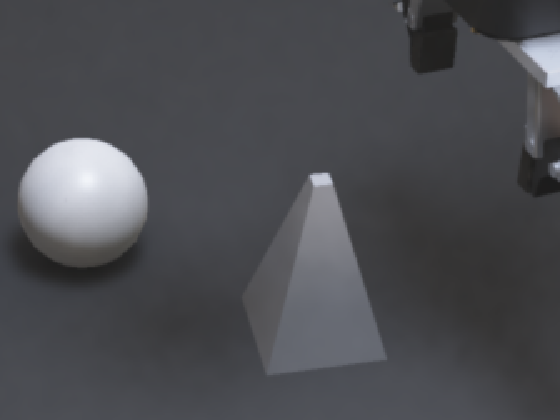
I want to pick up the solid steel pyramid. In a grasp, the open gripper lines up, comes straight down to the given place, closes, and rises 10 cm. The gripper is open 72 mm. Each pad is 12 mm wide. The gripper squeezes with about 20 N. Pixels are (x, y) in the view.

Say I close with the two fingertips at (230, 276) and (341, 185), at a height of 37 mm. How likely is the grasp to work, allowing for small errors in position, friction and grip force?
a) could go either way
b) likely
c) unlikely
c
